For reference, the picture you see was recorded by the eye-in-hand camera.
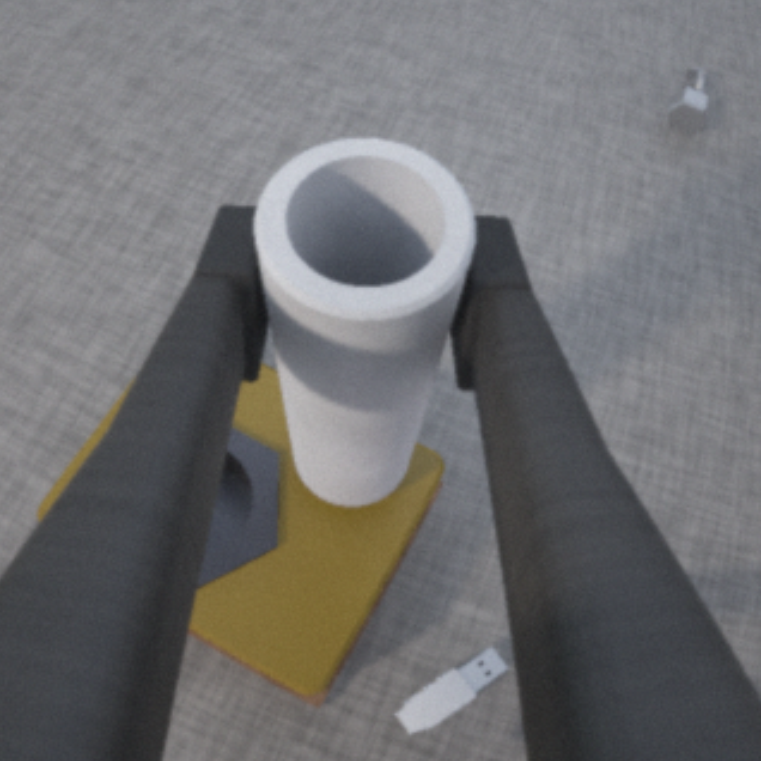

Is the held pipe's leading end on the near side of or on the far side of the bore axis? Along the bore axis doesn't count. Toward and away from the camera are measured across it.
Far side
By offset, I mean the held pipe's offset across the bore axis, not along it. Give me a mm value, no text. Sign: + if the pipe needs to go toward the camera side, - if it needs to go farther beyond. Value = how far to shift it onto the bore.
5.2
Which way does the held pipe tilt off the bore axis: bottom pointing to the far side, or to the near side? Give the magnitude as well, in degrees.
Far side, 3°
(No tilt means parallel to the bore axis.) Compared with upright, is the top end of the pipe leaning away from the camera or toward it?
toward
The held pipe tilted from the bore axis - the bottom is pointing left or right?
Right
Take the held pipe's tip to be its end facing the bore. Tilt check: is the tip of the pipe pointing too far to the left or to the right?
right
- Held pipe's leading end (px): (351, 450)
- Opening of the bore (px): (193, 496)
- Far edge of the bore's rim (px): (187, 441)
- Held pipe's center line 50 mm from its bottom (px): (356, 376)
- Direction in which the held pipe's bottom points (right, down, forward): [-0.02, 0.54, 0.84]
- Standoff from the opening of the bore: 4.3 mm
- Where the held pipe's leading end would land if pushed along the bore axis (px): (351, 455)
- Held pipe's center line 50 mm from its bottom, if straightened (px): (363, 365)
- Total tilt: 3°
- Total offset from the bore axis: 43.6 mm
